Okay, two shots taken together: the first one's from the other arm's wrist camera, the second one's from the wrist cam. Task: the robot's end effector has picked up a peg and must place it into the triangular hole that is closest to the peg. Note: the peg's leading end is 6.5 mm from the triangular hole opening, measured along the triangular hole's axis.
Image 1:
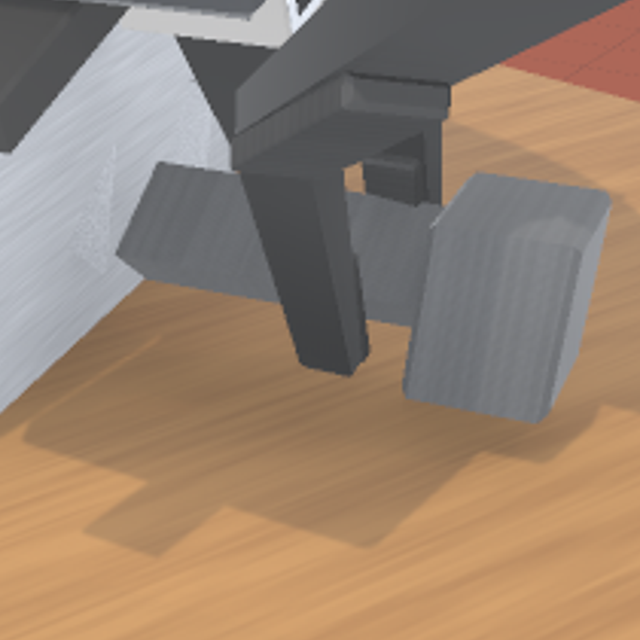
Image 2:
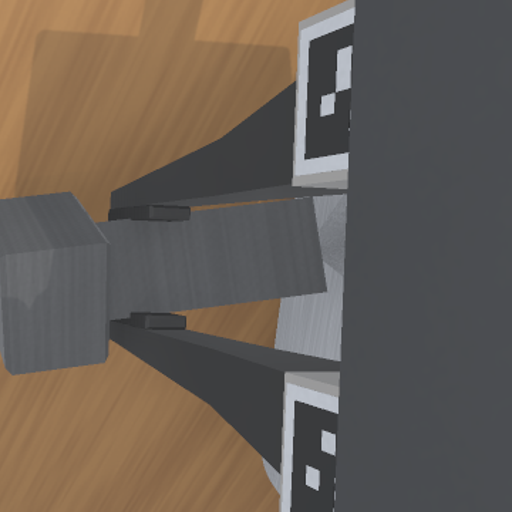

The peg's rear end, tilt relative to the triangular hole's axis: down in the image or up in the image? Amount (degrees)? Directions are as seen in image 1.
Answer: 0°

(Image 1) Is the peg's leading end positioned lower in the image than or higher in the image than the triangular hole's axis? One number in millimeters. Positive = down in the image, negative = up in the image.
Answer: 0.3
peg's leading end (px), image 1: (140, 232)
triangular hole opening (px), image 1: (96, 222)
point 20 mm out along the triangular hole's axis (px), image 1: (234, 245)
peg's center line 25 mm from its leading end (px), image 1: (316, 262)
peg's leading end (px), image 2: (305, 246)
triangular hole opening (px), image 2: (339, 243)
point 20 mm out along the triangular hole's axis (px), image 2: (236, 256)
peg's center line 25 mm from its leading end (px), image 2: (175, 262)
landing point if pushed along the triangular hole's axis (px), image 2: (338, 242)
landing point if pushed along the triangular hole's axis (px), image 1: (96, 224)
